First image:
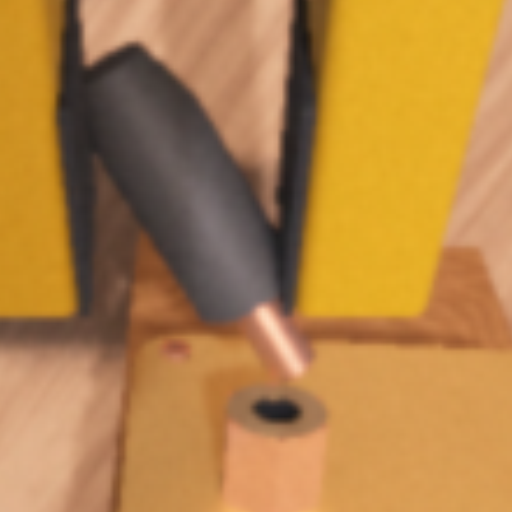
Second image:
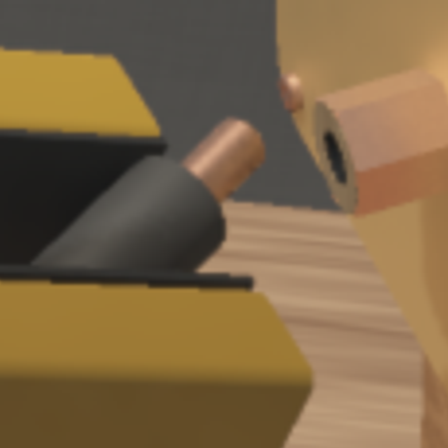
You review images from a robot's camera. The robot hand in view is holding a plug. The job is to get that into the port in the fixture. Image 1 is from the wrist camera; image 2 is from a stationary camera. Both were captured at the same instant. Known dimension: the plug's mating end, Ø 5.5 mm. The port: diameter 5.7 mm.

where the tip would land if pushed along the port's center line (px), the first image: [289, 436]
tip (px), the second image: [247, 137]
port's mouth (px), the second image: [335, 157]
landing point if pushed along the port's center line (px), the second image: [331, 113]
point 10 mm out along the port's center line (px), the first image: [284, 333]
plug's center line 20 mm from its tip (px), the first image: [203, 218]
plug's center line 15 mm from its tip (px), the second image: [153, 229]
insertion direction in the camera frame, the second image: [0.95, -0.28, 0.15]
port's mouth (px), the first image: [277, 410]
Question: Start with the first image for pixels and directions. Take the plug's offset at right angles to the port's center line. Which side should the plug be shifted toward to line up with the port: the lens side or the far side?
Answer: the far side
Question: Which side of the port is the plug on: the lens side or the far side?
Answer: the lens side
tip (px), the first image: [296, 368]
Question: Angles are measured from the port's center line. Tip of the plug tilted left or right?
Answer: Right
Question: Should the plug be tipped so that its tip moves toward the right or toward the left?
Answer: Its tip should move toward the left.
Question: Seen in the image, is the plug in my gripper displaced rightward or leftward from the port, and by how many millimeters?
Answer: Rightward, 2 mm
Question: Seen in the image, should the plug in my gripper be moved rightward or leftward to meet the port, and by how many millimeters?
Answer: Leftward, 2 mm
